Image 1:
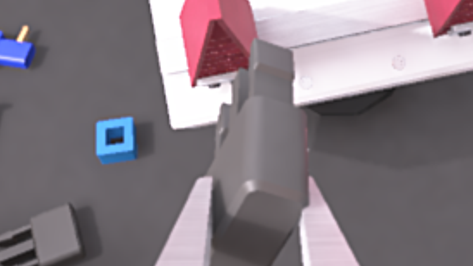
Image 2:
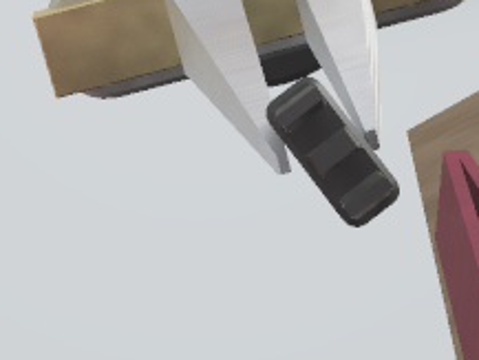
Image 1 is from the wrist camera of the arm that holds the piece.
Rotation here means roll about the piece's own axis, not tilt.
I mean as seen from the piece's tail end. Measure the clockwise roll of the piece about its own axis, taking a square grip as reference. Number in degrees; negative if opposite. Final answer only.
23

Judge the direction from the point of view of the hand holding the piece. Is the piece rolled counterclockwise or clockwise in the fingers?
Clockwise

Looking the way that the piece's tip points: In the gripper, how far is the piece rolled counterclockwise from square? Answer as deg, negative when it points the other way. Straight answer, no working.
-23

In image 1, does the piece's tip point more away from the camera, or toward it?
Away

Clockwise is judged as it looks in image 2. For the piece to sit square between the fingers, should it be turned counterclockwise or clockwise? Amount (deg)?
23 degrees clockwise
